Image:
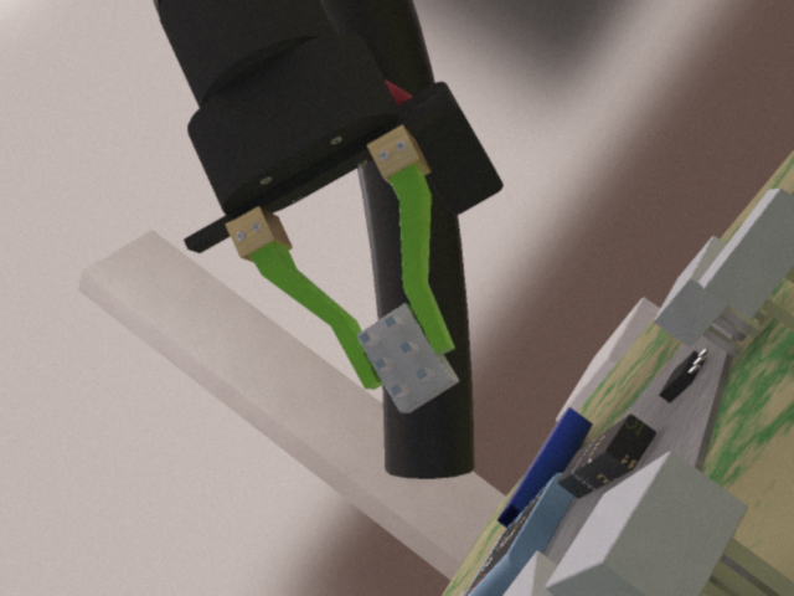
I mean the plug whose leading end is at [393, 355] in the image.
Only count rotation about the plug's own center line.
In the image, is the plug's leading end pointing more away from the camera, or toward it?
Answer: toward
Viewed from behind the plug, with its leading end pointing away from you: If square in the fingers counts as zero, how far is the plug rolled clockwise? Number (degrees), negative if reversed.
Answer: 5
